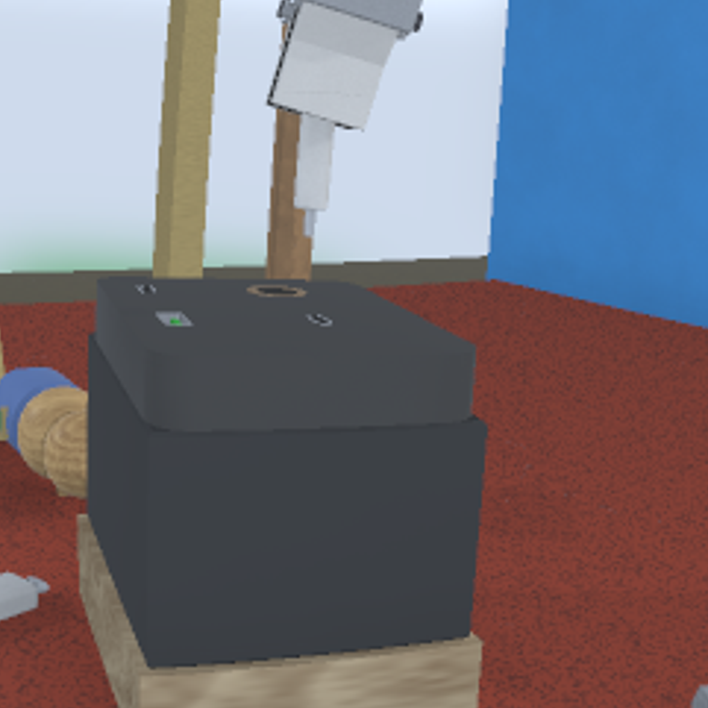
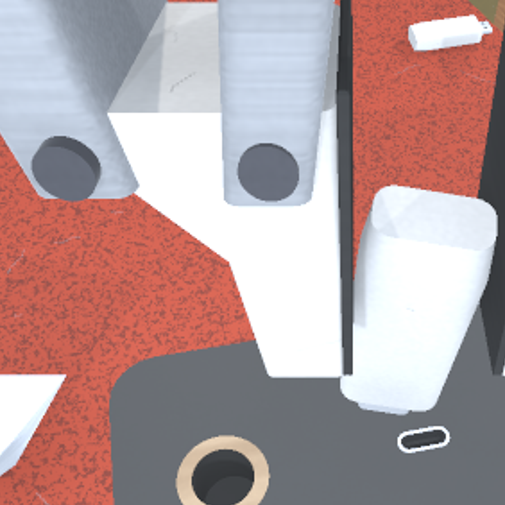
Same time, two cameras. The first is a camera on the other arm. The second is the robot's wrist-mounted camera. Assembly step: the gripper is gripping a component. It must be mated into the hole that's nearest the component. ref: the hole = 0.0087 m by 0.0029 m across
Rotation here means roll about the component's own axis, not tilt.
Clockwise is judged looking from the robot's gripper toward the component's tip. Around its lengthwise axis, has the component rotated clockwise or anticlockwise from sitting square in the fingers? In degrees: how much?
Clockwise, 7°
